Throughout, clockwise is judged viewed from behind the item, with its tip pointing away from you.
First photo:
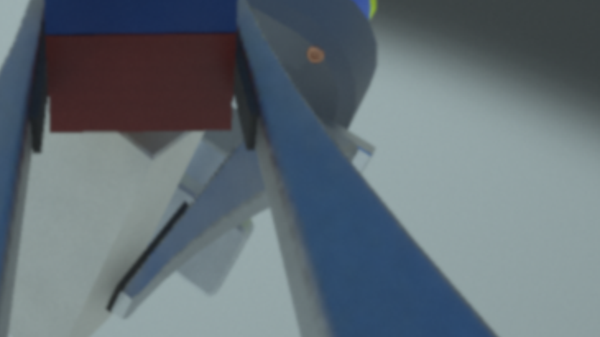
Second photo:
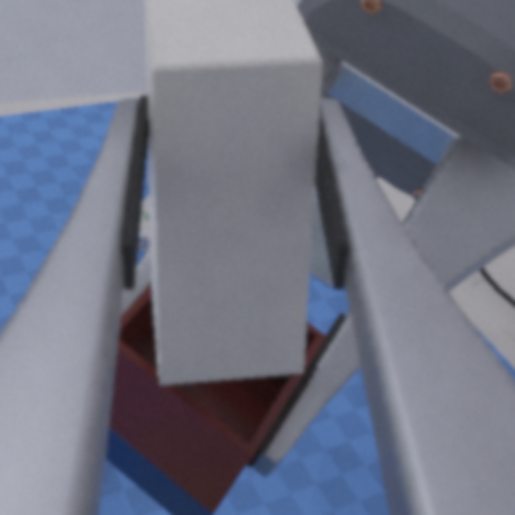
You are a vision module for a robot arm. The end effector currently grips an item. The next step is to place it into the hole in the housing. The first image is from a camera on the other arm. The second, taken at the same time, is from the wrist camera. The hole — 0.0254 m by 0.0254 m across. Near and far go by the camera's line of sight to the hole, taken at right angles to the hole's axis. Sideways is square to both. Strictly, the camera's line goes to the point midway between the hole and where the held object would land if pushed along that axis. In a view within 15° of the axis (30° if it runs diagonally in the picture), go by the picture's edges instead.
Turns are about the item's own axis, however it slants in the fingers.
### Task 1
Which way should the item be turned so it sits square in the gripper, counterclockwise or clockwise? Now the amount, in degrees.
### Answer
clockwise, 6°
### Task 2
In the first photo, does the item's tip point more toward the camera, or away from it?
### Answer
toward
